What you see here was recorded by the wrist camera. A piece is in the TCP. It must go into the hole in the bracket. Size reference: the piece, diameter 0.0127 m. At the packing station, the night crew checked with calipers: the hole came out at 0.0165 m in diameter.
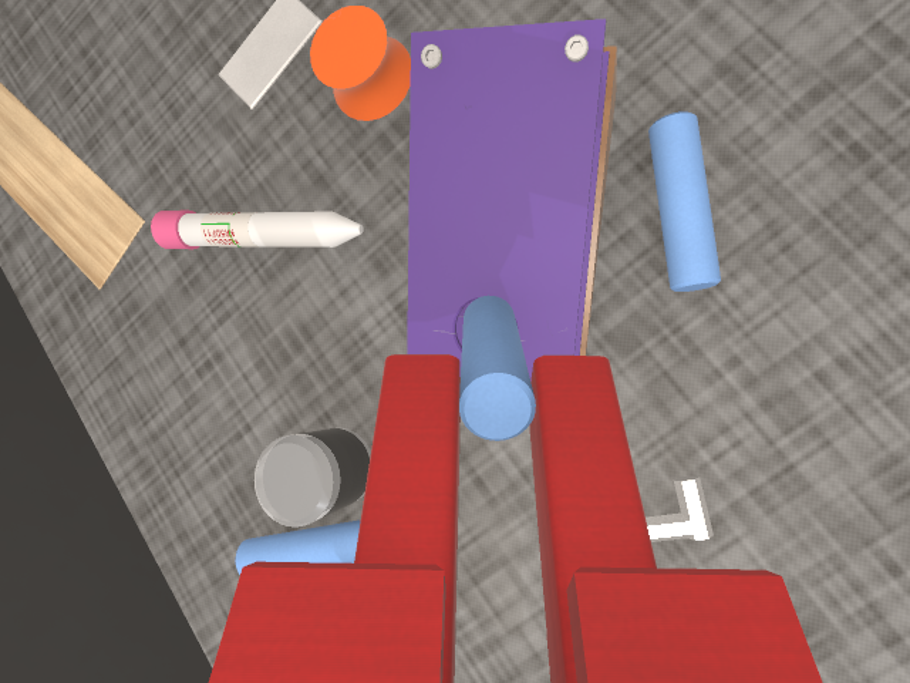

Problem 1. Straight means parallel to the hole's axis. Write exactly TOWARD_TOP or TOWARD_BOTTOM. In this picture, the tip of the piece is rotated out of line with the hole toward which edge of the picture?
TOWARD_TOP
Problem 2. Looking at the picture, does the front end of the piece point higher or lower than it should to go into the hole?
higher
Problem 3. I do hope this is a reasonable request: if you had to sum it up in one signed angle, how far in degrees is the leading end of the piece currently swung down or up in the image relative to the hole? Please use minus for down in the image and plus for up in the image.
+8.2°
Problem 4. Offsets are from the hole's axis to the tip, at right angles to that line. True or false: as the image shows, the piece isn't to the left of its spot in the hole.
True
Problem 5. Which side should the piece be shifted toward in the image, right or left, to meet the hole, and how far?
Left, 2 mm
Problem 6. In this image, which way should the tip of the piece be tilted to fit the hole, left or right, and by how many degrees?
Right, 15.9 degrees
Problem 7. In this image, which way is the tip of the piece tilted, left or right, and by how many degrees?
Left, 15.9 degrees
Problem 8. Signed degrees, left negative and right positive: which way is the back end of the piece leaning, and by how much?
+15.9°
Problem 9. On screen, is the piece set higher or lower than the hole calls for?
higher
